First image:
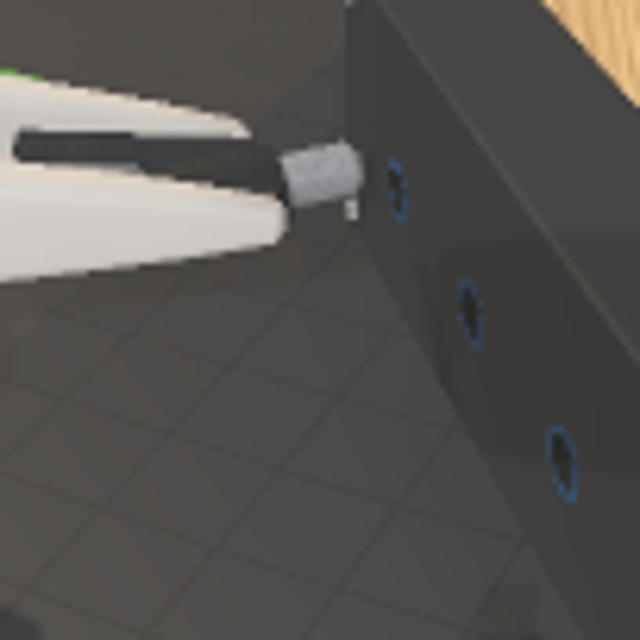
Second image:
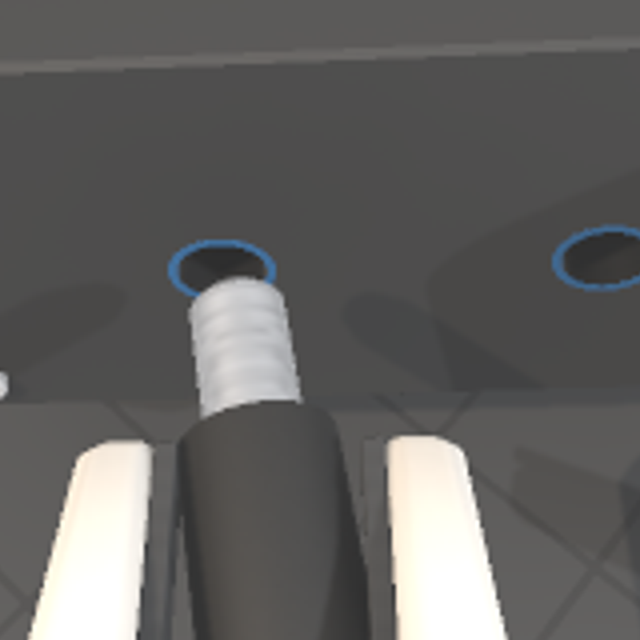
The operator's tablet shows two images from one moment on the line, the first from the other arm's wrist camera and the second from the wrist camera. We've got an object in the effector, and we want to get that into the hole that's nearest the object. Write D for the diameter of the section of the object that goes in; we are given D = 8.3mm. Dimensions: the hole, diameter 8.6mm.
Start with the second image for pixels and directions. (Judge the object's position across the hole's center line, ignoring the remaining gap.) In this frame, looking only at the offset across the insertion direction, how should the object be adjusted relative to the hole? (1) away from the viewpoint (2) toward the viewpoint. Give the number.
1

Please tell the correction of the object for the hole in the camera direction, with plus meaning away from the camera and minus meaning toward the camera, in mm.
+8 mm

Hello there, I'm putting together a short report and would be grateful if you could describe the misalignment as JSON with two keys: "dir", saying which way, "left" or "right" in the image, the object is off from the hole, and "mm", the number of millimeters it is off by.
{"dir": "right", "mm": 1}

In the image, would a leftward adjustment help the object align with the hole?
Yes

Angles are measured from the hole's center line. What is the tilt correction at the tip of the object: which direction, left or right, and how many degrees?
Right, 8.5°

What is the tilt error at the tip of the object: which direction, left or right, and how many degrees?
Left, 8.5°

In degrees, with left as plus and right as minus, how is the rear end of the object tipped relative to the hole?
-8.5°
